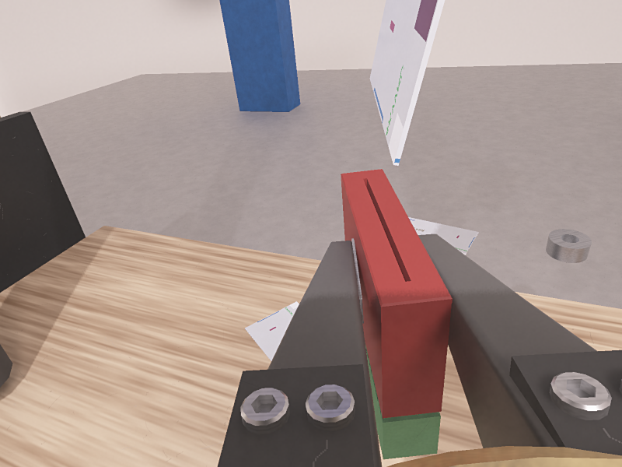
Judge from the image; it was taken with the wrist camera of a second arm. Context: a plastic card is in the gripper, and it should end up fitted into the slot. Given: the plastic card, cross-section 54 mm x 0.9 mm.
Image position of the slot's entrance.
(382, 219)
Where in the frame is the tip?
(380, 113)
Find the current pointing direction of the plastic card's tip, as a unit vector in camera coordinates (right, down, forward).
[-0.13, 0.80, 0.58]
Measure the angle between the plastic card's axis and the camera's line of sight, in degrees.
72°
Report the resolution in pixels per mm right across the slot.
3.8
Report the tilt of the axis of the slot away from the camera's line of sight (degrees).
60°
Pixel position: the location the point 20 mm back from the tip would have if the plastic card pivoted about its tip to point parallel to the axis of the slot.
(379, 16)
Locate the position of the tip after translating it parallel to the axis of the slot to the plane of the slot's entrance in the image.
(381, 219)
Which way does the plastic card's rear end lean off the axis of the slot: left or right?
right
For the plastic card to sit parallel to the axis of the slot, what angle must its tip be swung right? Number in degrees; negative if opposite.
14
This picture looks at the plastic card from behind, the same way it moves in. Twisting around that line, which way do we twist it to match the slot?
Counterclockwise.
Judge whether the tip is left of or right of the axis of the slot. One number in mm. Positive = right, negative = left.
0.0
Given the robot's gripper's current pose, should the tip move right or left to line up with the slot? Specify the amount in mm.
0.0 mm
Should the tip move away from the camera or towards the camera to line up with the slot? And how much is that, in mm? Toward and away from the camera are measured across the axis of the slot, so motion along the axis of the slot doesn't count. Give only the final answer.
away, 0.2 mm
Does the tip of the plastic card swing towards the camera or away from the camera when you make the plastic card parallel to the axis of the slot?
towards
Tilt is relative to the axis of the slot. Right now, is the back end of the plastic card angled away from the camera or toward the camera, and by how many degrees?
Toward the camera, 3 degrees
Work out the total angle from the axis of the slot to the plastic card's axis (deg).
14°
